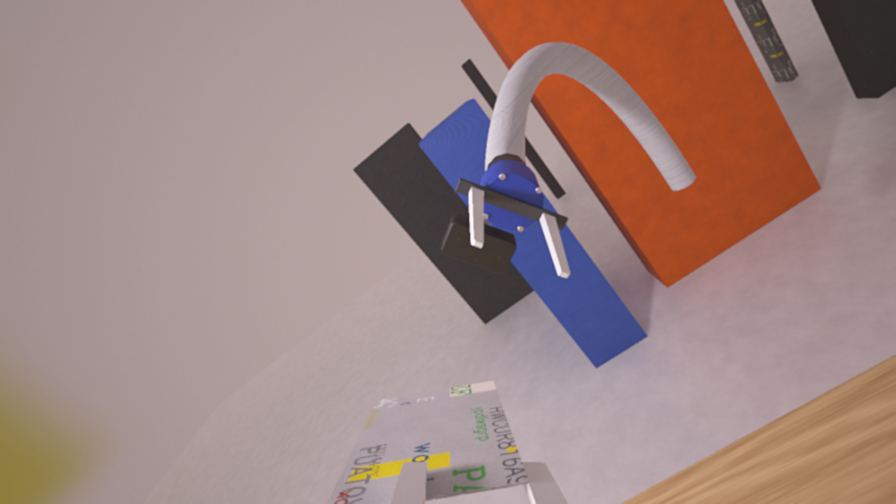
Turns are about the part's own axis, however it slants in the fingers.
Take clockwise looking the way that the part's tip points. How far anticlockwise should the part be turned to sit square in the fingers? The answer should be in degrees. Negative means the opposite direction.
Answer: -10
